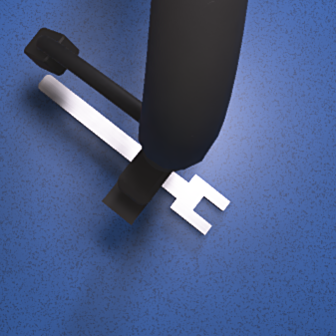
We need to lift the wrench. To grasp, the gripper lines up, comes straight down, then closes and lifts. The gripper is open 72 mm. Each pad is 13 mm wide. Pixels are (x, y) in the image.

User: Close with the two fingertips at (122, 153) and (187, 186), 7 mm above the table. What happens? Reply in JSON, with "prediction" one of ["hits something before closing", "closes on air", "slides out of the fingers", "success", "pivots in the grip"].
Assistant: {"prediction": "hits something before closing"}
